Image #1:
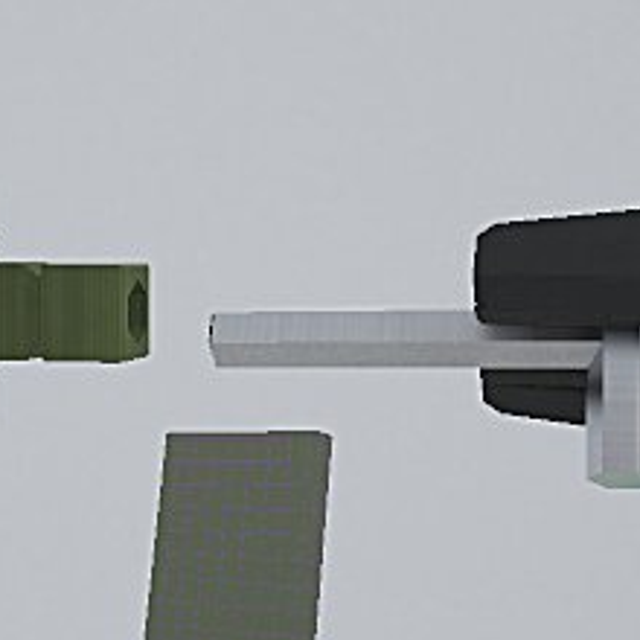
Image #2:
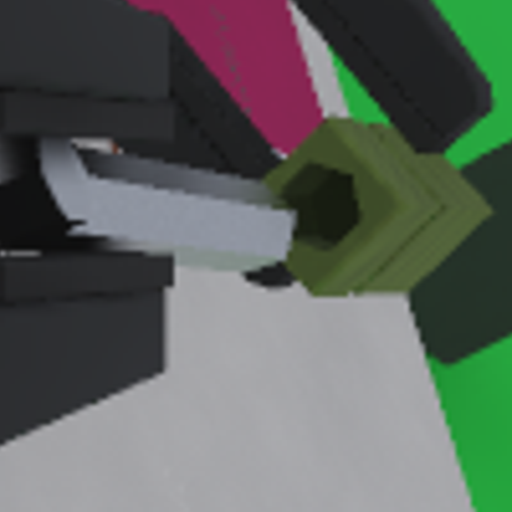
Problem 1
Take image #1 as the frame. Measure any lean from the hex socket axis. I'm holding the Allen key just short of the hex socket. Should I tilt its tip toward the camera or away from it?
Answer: Toward the camera.

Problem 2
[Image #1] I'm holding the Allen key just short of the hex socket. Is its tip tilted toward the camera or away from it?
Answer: Away from the camera.

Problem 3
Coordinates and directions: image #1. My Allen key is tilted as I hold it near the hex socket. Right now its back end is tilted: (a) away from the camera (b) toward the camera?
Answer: b

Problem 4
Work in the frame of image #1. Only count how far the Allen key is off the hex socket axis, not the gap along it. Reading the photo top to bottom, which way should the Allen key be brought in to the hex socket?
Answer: Toward the top

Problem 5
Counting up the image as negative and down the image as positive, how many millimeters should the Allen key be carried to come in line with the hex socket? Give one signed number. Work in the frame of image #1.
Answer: -2.2 mm
